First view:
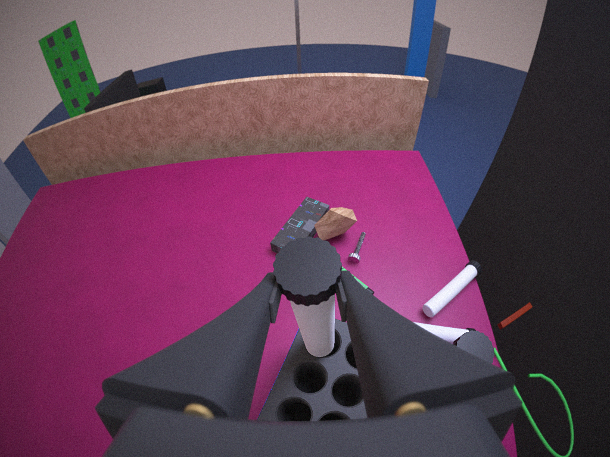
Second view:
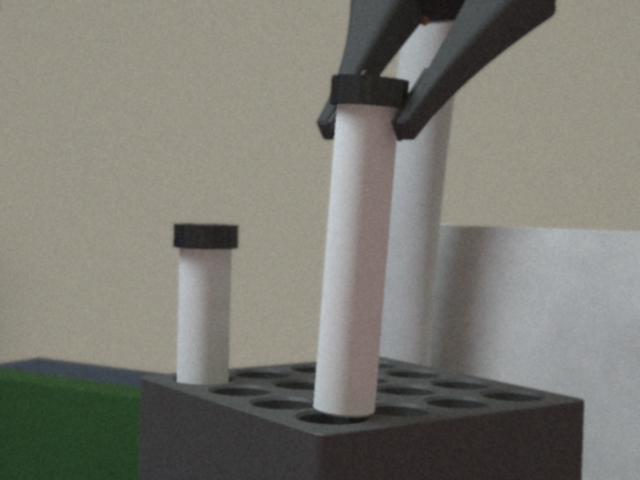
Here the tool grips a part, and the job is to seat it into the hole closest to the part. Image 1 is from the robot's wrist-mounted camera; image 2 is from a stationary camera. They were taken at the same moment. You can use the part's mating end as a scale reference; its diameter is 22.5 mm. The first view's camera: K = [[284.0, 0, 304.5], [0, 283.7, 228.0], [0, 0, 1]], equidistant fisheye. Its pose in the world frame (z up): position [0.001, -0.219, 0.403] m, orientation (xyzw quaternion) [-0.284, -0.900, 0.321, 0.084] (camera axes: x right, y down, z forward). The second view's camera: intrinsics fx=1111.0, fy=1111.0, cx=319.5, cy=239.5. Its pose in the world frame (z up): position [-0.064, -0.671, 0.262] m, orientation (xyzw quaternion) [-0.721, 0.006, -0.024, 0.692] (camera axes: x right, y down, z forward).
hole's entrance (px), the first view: (324, 341)
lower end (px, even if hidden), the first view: (319, 343)
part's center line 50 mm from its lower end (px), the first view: (316, 323)
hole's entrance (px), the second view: (331, 417)
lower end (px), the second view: (343, 411)
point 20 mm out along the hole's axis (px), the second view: (333, 363)
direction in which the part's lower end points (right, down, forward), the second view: [-0.08, 0.99, 0.07]
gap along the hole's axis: 2 mm
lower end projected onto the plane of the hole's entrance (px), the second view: (343, 417)
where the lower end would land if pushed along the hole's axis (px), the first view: (319, 344)

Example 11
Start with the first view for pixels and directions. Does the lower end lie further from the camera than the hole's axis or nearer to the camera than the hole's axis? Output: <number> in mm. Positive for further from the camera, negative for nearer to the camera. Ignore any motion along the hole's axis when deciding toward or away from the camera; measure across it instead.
-3

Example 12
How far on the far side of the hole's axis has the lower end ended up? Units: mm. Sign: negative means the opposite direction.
-3

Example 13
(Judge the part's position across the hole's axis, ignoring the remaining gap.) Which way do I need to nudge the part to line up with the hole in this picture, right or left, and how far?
Right, 3 mm

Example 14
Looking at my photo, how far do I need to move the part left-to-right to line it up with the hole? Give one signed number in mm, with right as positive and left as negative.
+3 mm

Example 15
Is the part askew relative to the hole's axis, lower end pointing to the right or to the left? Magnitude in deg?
right, 3°

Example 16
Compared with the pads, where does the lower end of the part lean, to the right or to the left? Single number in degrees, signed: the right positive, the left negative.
3

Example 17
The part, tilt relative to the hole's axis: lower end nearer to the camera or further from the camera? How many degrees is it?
further, 1°

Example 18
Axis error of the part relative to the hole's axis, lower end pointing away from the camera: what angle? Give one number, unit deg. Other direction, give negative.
1

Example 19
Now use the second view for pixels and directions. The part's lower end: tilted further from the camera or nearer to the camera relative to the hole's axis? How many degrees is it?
further, 1°
